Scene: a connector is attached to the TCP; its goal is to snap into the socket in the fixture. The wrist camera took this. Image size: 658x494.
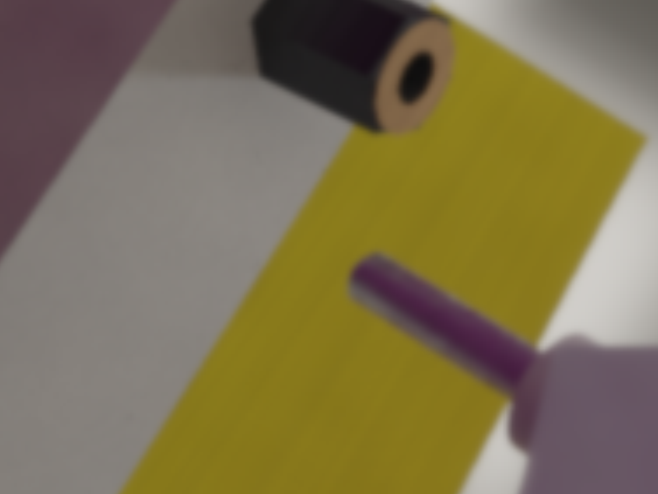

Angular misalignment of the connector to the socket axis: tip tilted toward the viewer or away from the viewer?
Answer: away
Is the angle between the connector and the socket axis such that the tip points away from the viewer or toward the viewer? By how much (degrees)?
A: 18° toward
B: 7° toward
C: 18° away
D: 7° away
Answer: D
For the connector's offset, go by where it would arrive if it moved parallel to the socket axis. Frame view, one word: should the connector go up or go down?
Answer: up
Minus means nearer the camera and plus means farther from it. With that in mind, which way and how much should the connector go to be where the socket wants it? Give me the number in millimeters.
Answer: +3 mm
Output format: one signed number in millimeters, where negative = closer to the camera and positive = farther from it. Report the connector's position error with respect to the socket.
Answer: -3
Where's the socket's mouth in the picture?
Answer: (416, 77)
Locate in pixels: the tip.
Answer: (362, 273)
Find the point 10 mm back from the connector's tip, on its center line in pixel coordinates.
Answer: (463, 337)
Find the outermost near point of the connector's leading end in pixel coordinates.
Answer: (351, 269)
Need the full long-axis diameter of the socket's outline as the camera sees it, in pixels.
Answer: 59
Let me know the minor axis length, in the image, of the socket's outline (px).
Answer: 31
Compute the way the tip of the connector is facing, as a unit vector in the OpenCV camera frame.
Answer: [-0.78, -0.44, 0.45]
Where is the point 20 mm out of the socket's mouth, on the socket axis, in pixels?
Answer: (639, 184)
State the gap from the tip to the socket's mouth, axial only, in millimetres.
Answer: 5
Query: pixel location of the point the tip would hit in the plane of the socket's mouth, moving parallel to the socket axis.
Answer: (307, 243)
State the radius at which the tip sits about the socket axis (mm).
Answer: 15
